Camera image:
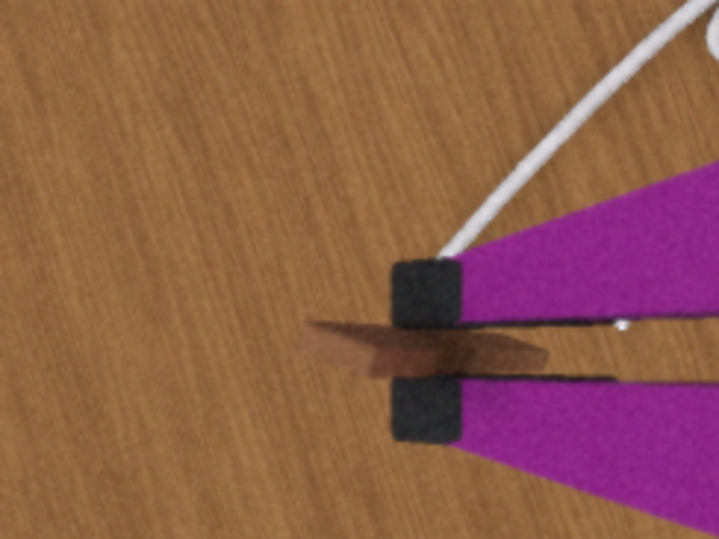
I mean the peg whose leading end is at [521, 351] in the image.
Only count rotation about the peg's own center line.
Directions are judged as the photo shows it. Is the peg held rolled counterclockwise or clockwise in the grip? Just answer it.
Clockwise
